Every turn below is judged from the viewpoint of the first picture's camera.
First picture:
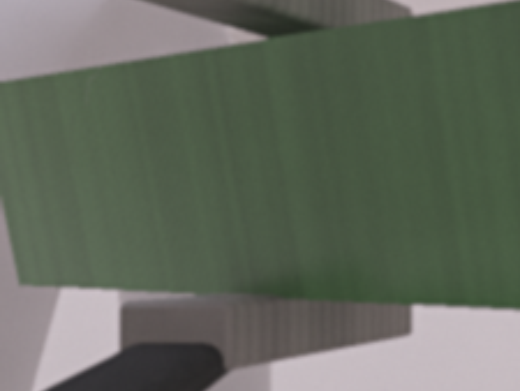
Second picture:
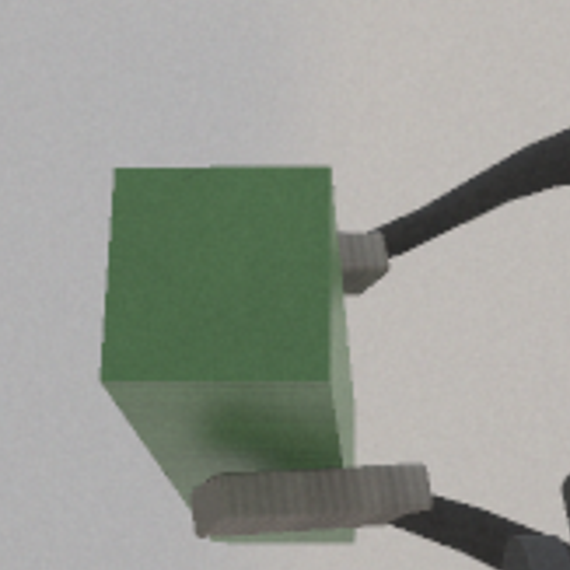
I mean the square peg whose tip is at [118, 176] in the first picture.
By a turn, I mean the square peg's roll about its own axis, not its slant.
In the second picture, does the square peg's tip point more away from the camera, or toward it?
Toward
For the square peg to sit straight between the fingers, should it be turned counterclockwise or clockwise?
Clockwise
